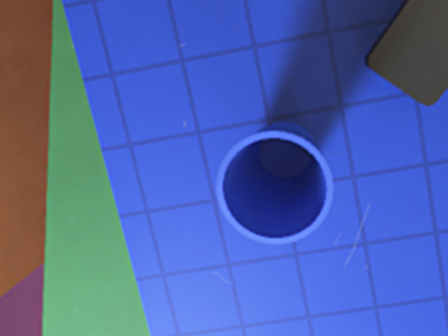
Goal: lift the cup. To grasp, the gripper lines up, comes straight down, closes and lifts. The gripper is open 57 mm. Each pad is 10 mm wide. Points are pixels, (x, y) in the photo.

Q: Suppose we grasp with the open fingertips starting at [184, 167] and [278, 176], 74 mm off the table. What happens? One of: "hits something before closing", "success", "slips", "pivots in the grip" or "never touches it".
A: success
